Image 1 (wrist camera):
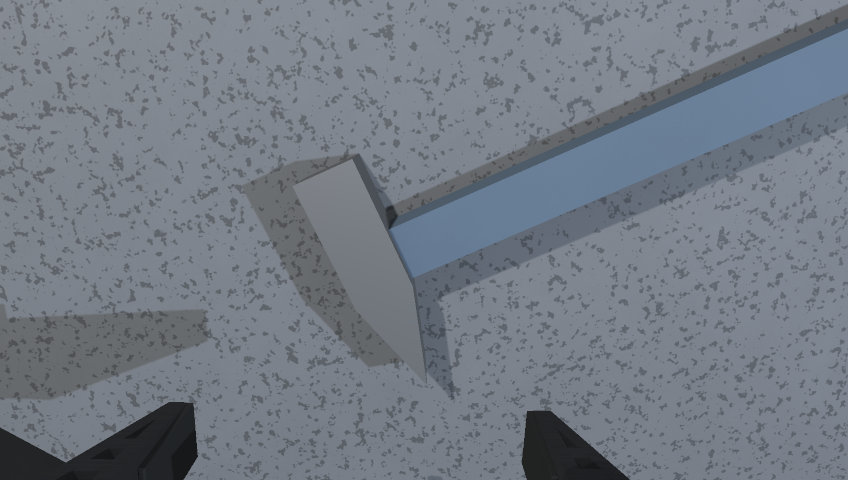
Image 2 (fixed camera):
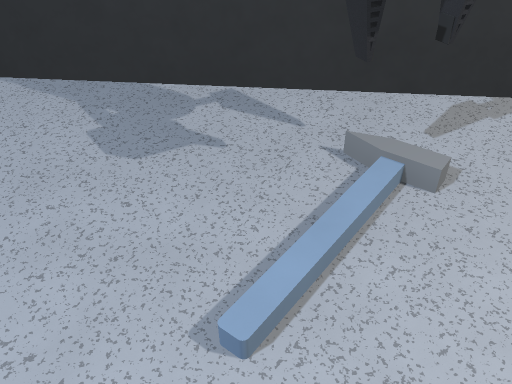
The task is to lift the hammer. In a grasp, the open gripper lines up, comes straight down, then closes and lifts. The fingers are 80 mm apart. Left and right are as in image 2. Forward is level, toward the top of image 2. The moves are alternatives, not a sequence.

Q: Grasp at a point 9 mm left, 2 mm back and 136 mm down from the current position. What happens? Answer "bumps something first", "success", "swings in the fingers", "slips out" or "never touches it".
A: bumps something first

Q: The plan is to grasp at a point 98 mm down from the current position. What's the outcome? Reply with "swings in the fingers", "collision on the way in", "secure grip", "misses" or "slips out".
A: secure grip

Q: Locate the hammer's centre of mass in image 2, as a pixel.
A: (392, 169)

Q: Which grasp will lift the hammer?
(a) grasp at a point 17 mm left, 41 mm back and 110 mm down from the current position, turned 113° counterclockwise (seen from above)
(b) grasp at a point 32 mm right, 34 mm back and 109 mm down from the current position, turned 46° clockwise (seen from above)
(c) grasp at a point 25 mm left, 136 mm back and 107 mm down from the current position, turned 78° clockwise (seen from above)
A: (a)

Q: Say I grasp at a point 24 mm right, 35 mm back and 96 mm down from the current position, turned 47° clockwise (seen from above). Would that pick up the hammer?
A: No

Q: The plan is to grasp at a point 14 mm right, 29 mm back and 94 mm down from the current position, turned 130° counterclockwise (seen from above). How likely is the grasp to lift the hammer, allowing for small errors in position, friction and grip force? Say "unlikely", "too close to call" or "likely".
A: unlikely

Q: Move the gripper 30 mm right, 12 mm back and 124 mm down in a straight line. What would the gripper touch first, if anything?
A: The hammer

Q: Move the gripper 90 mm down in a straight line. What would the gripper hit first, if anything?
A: Nothing
